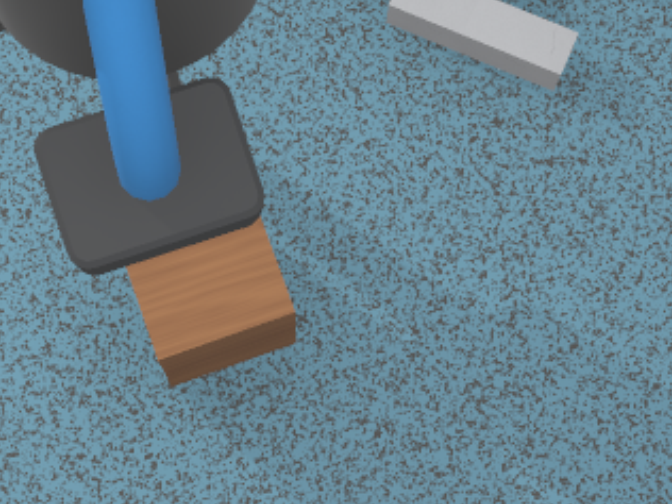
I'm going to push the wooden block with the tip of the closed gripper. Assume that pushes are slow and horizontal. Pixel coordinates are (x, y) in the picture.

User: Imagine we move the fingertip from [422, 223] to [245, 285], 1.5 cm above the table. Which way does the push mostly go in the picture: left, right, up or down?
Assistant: left

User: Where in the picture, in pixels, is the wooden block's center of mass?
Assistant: [209, 291]

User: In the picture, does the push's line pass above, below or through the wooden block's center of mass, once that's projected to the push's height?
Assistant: Through it

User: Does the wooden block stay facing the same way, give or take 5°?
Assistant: Yes.
